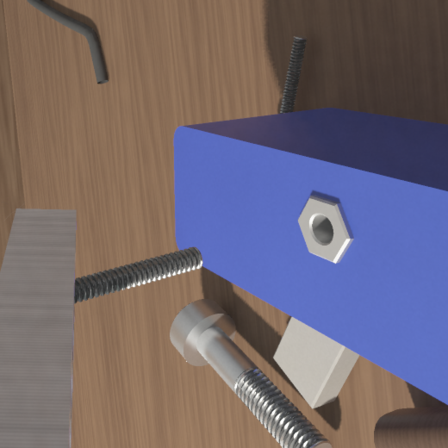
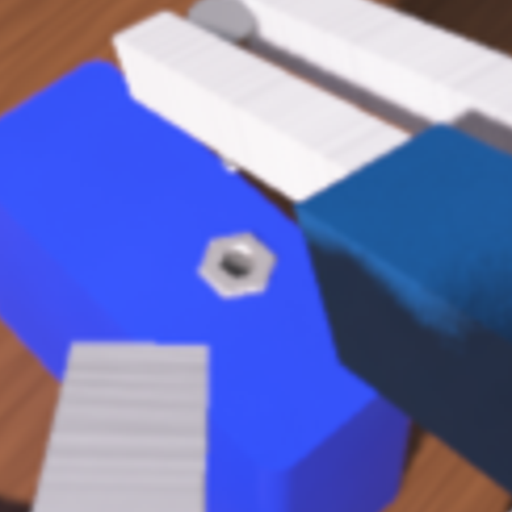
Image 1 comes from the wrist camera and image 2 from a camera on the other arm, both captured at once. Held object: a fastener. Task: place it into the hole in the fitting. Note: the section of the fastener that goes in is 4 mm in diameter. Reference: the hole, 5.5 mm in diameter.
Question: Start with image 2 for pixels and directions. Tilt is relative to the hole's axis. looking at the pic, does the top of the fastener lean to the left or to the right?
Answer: left
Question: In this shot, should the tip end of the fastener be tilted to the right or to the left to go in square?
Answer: It should be tilted to the left.
